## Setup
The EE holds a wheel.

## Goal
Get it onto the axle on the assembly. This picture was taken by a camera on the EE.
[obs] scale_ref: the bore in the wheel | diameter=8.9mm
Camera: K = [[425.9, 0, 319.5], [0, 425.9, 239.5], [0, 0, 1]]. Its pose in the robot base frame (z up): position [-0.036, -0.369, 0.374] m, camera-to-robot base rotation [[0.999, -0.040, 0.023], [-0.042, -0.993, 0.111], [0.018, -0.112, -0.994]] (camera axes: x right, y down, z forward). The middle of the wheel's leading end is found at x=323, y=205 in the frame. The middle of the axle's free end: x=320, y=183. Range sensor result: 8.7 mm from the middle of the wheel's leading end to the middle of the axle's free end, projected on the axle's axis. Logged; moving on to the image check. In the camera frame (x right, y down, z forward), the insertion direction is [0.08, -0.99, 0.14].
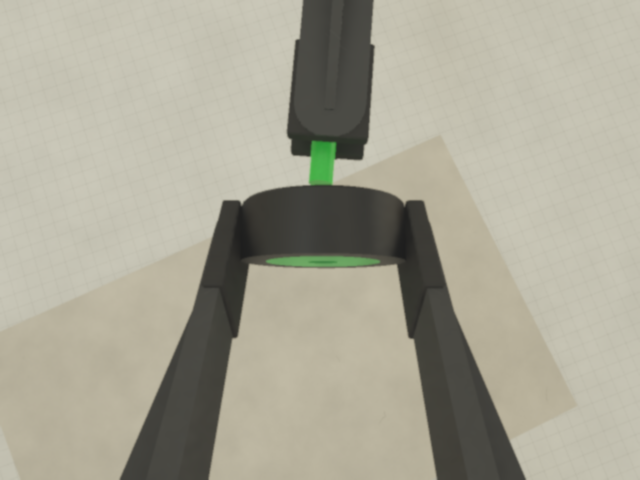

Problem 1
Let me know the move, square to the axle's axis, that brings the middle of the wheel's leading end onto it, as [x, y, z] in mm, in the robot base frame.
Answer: [-1.3, -0.1, -7.9]

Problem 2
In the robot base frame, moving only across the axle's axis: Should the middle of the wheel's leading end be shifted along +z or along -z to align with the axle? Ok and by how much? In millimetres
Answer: -z, 7.9 mm

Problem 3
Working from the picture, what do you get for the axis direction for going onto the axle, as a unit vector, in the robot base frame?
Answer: [0.12, 0.99, -0.03]

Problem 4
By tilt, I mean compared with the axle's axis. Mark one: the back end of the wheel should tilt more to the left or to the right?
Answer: left

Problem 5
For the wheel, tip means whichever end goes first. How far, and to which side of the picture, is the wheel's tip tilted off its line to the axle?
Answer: 4° to the left

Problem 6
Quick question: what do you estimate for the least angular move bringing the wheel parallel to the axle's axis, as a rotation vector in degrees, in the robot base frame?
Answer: [0, 0, -4]

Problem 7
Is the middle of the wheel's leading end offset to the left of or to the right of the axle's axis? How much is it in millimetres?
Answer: right, 1.3 mm

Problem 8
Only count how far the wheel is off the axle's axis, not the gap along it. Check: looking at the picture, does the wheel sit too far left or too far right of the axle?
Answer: Too far right

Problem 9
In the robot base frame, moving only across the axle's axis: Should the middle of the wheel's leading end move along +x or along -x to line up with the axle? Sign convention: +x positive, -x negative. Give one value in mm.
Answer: -1.3

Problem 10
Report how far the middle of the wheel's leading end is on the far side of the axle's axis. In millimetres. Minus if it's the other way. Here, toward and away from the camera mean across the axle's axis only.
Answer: -7.9

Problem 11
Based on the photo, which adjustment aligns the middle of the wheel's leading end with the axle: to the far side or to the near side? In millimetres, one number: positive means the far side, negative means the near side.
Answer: 7.9

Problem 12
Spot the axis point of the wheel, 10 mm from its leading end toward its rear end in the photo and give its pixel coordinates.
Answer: x=323, y=238

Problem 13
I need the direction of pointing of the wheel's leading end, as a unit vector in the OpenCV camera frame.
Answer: [0.00, -0.99, 0.14]

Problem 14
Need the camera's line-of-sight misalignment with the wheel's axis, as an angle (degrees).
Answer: 77 degrees

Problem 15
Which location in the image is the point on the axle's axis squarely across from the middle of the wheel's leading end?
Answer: x=318, y=210

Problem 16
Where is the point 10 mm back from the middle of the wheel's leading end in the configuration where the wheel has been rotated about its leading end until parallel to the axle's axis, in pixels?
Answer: x=320, y=238

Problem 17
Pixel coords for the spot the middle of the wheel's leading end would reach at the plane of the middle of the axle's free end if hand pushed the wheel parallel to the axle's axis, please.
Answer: x=325, y=176
